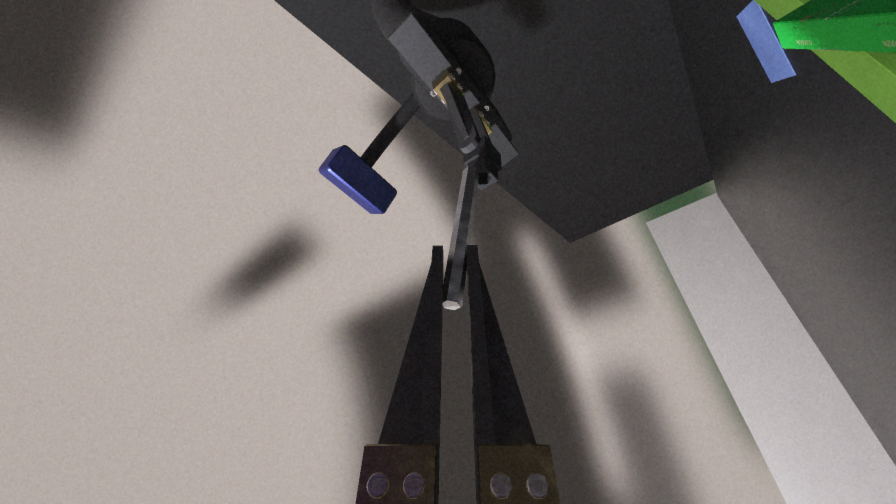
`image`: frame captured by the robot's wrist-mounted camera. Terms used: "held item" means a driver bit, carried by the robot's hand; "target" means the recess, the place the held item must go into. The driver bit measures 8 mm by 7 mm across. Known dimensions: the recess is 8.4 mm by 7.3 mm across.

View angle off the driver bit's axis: 39°
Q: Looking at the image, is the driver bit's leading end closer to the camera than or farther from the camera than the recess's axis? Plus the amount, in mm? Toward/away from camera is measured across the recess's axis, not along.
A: Closer, 5 mm
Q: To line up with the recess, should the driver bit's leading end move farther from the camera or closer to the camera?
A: Farther
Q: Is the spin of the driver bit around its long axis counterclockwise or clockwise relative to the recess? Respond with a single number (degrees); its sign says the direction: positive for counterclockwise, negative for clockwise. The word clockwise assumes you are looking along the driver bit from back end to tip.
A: -18
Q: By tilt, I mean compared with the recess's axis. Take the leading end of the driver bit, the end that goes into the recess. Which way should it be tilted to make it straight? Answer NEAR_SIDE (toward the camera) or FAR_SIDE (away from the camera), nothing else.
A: FAR_SIDE
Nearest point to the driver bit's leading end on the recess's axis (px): [482, 180]
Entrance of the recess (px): [482, 178]
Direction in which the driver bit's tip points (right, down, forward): [0.14, -0.77, 0.62]
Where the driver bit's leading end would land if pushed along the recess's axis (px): [471, 170]
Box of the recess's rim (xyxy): [474, 172, 490, 184]
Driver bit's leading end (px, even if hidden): [471, 171]
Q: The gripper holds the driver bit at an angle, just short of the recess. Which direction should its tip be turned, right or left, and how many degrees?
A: Left, 5 degrees
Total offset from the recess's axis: 8 mm
